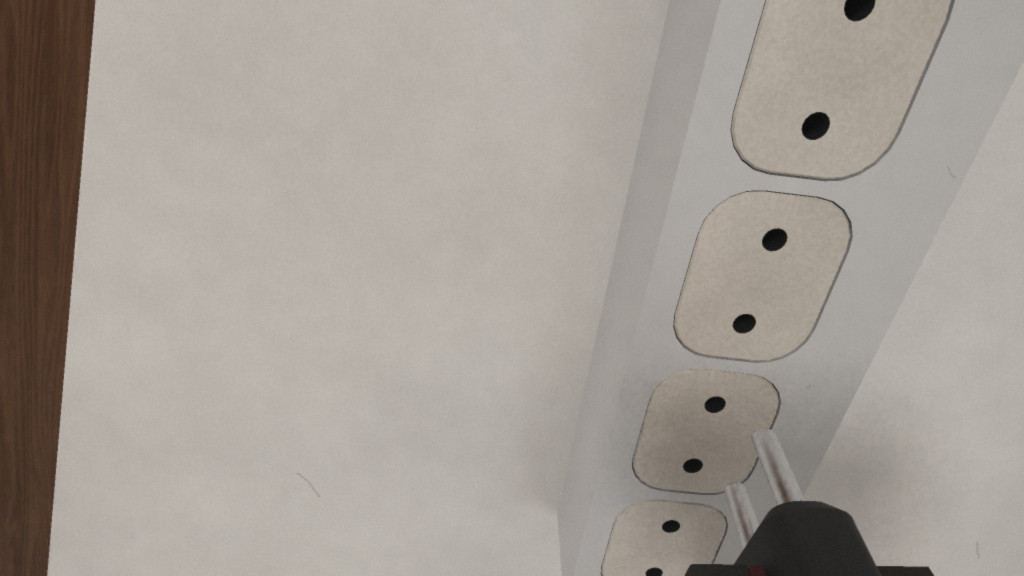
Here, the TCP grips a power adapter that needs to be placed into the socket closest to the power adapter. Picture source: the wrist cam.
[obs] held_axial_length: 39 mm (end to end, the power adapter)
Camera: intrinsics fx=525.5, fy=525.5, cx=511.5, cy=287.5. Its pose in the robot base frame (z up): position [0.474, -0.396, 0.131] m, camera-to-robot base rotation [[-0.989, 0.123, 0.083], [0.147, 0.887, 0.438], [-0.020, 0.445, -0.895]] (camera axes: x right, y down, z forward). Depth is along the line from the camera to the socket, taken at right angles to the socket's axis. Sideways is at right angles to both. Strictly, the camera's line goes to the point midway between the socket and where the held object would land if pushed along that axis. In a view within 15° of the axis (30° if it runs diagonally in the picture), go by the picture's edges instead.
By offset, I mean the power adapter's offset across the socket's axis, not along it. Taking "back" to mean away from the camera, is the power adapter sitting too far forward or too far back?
too far forward
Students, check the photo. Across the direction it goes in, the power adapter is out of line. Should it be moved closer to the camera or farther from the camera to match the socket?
Farther
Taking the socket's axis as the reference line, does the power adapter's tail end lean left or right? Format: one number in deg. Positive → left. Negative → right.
5.9
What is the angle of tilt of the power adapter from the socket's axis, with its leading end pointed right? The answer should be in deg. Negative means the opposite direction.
5.9
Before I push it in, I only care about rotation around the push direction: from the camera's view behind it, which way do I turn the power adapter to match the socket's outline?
Clockwise
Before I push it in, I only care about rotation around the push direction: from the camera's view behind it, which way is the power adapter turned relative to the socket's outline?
Counterclockwise
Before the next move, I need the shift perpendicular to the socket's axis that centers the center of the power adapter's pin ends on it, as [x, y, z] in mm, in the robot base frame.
[3.1, 9.1, 0.0]
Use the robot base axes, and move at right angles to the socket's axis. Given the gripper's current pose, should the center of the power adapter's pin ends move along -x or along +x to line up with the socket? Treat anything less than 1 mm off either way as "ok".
+x
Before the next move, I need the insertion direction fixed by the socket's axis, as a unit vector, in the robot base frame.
[0.00, 0.00, -1.00]
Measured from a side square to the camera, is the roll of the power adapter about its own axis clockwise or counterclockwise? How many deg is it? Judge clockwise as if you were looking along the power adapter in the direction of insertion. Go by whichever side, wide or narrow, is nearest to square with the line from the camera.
clockwise, 26.6°
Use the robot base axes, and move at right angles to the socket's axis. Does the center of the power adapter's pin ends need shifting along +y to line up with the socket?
yes
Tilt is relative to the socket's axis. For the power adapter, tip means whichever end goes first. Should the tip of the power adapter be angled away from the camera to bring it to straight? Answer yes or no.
yes
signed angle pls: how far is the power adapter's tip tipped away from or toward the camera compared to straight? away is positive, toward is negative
-12.5°
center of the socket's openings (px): (703, 436)
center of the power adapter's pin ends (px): (747, 461)
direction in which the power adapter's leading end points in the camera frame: [0.01, -0.65, 0.76]
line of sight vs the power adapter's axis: 61.0°
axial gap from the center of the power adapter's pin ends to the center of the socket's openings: 17.6 mm
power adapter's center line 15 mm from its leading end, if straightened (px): (780, 525)
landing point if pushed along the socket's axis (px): (718, 404)
